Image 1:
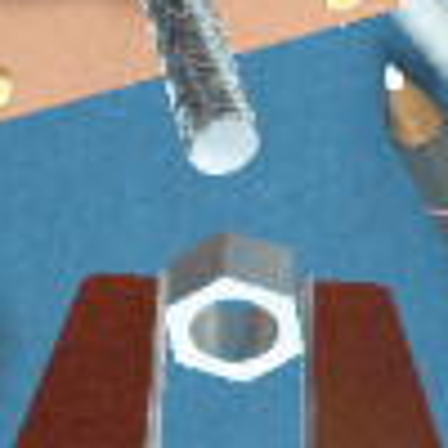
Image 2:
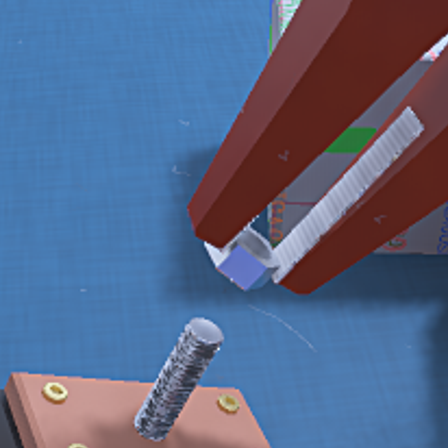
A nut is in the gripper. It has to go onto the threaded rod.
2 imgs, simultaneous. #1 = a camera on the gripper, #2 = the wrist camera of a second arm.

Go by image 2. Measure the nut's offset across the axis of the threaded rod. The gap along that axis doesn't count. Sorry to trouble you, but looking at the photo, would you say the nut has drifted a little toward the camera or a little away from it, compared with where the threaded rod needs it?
away
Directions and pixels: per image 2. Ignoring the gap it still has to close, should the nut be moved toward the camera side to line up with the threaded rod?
Yes
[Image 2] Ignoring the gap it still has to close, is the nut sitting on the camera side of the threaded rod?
No
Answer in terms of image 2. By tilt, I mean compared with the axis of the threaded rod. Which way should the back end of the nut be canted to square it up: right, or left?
It should be canted left.
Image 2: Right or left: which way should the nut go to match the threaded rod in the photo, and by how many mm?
Right, 1.4 mm
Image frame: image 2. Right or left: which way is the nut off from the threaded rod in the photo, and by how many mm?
Left, 1.4 mm
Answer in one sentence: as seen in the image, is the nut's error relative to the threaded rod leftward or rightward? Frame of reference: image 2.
Its error is leftward.
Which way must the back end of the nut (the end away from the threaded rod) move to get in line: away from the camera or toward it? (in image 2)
Toward it
